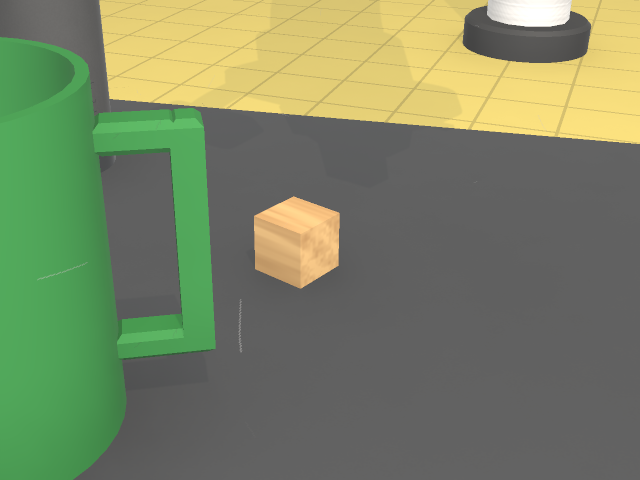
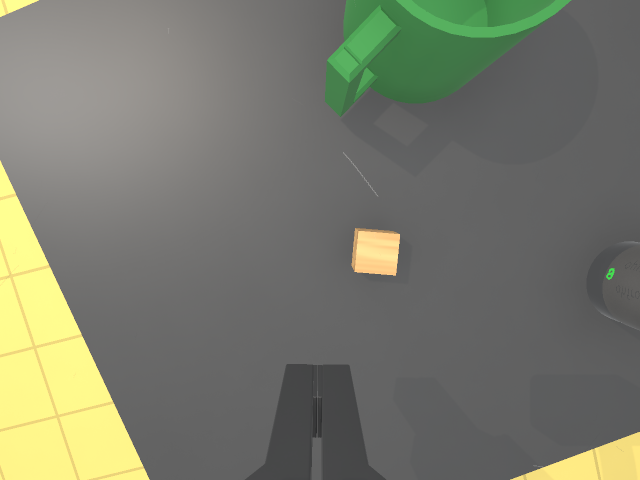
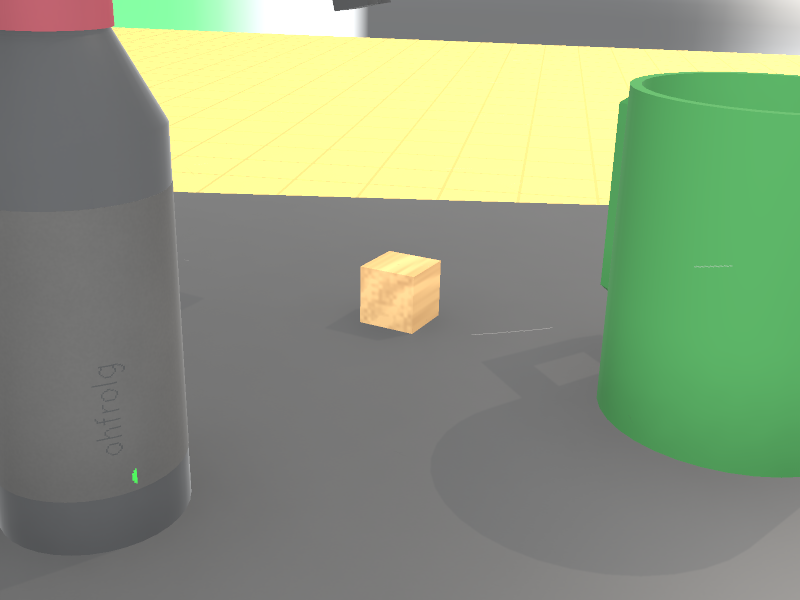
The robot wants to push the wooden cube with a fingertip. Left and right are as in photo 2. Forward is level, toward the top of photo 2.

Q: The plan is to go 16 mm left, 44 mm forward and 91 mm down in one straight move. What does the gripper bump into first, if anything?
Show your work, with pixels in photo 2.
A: Path of the gripper's tip: (317, 383) to (289, 233)
Height above the table: 116 mm to 25 mm
Nothing is in the way.
Answer: Nothing
